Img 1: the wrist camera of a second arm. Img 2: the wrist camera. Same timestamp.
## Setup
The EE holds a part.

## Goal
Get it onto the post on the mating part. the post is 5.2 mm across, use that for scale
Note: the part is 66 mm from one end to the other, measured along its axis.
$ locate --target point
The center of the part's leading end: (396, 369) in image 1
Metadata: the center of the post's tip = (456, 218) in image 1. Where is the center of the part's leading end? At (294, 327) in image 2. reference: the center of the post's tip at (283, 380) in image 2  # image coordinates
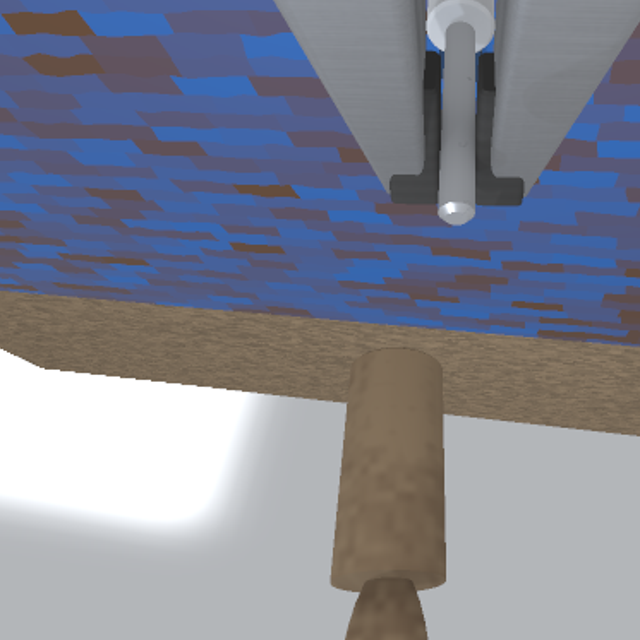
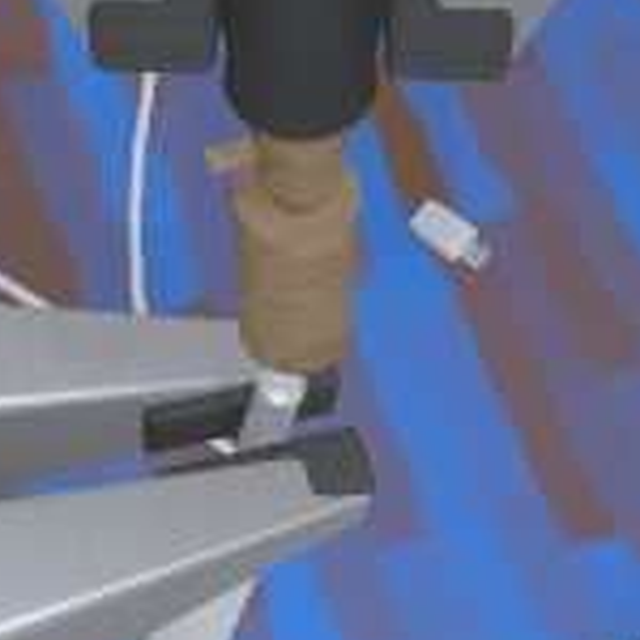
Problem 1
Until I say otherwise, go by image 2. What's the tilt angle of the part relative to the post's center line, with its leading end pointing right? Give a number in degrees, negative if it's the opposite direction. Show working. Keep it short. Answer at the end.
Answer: Leading end at (294, 327)
30 mm back along its center line: (299, 122)
If it were straight, that would be at (367, 126)
The difference has a component of 65.2 px left
At about 13.44 px/mm, that's 65.2 / 13.44 = 4.9 mm
Its rear end leans asin(4.9 / 30) = 9° that way, so its leading end points right
Final answer: +9
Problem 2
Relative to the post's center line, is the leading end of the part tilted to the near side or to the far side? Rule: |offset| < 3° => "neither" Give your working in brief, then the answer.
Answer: If it were straight, the part would be seen about 32° from end-on
It's seen about 30° from end-on
Its rear end leans 32 - 30 = 2° to the near side, so its leading end points to the far side
Final answer: neither
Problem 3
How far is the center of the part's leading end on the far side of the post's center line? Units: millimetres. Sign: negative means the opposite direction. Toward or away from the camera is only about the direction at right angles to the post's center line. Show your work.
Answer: Image 2: leading end at (294, 327), post at (283, 380)
Image 1: leading end at (396, 369), post at (456, 218)
Let g be the gap along the axis, d the offset away from image 2's camera, and s the offset to the right in image 2
s ≈ -0.8 mm
In image 2 it looks 4.8 mm out along the axis: 0.5 g + 0.87 d = 4.8
In image 1 it looks 16.9 mm out along the axis: 0.83 g + 0.31 d + 0.46 s = 16.9
Solving: g = 23.9 mm, d = -8.2 mm
Final answer: -8.2
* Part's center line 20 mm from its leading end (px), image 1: (389, 570)
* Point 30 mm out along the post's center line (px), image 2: (341, 225)
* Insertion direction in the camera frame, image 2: [-0.21, 0.56, 0.80]
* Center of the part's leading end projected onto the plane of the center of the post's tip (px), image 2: (253, 440)
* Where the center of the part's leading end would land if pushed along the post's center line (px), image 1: (409, 196)
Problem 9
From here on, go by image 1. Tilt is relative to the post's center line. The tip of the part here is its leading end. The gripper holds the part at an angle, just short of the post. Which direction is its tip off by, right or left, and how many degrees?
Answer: Left, 2 degrees
